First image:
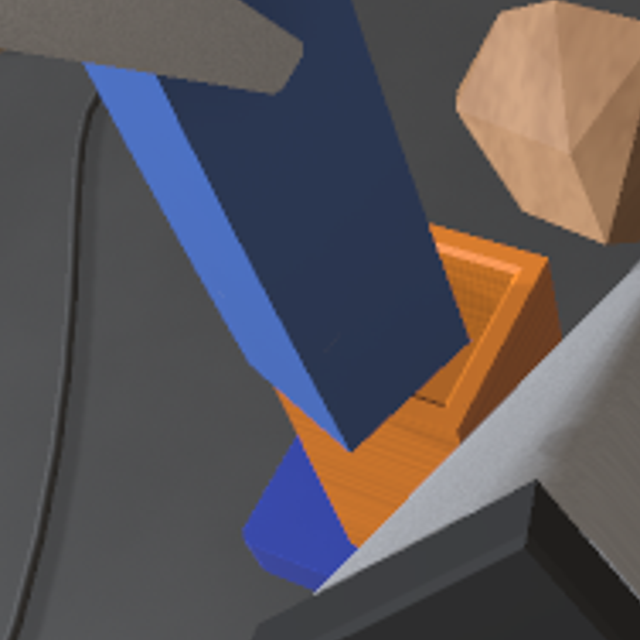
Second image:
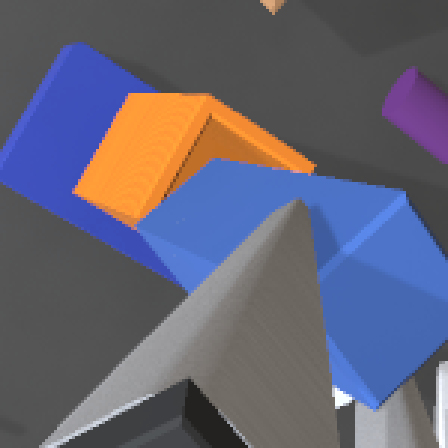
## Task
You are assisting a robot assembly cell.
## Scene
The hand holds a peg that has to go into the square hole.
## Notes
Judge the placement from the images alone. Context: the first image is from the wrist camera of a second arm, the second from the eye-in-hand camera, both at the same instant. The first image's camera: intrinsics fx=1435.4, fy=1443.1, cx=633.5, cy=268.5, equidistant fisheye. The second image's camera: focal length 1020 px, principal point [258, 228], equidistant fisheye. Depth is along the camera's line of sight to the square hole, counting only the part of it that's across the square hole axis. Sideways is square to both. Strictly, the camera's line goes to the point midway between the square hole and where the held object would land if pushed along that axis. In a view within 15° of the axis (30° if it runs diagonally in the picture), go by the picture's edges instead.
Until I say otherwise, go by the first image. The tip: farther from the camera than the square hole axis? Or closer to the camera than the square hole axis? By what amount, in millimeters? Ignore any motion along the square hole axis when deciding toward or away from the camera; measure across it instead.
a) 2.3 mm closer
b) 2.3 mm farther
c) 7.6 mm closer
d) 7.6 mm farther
c

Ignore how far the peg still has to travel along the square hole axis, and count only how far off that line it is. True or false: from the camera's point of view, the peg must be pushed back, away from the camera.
True

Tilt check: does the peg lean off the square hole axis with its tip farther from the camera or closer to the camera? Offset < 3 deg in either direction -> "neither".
neither

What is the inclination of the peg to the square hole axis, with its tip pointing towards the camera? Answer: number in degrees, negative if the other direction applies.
1

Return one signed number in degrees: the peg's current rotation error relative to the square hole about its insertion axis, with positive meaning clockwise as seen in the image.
20

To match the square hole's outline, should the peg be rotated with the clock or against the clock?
against
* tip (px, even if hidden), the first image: [359, 357]
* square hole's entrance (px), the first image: [406, 311]
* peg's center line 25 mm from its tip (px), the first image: [314, 259]
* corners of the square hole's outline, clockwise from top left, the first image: [373, 229], [514, 270], [443, 401], [298, 352]
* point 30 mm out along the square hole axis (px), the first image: [369, 190]
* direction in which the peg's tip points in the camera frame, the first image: [0.11, 0.60, 0.79]
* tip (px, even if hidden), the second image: [204, 231]
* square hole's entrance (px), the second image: [229, 190]
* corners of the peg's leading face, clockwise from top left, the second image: [139, 225], [211, 164], [266, 236], [196, 296]
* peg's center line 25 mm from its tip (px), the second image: [239, 244]
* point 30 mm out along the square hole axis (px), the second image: [282, 203]
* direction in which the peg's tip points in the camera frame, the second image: [-0.36, -0.12, 0.92]
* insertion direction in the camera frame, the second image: [-0.41, -0.13, 0.90]
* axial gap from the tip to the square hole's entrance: 2.7 mm
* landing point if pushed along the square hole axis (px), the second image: [200, 229]
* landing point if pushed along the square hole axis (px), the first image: [363, 366]

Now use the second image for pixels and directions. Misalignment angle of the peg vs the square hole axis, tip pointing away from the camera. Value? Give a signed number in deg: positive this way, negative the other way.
3

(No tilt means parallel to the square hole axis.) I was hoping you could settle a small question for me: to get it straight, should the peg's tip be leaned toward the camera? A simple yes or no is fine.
Yes
